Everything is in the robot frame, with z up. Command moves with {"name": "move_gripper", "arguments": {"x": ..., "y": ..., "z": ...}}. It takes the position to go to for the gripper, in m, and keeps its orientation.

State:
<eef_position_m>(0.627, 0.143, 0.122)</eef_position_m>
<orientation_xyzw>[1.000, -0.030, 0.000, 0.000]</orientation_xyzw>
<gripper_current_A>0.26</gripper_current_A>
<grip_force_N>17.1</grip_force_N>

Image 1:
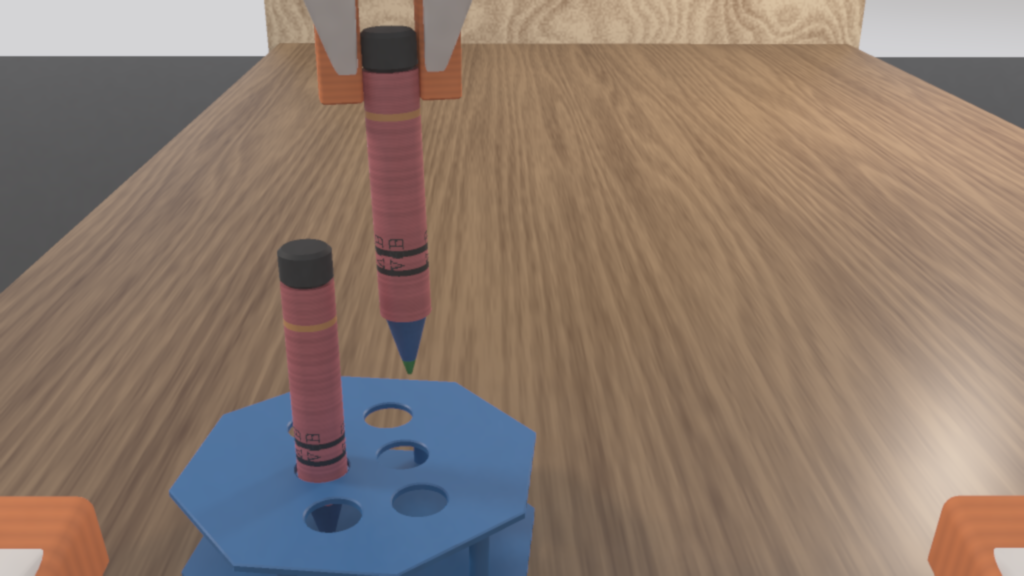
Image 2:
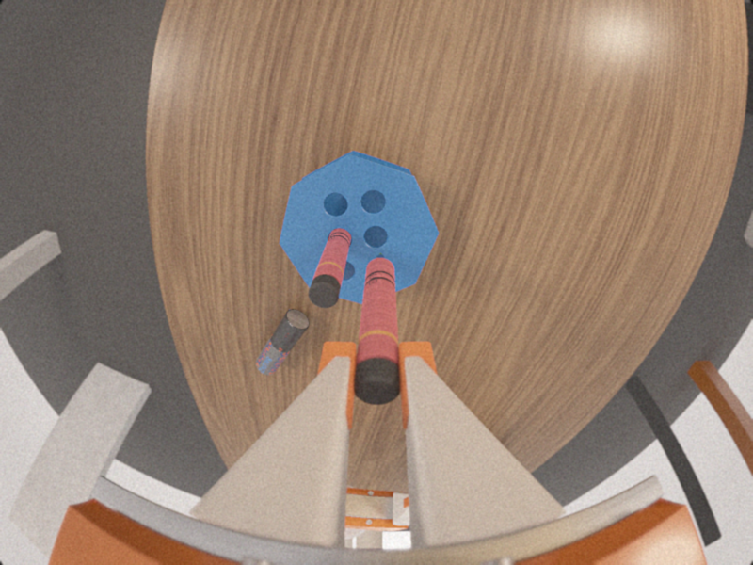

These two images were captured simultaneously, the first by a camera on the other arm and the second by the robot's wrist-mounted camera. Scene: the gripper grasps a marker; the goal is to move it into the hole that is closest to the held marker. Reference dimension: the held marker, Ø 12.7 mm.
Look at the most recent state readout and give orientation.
[1.000, -0.030, 0.000, 0.000]
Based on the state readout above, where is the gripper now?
(0.627, 0.143, 0.122)
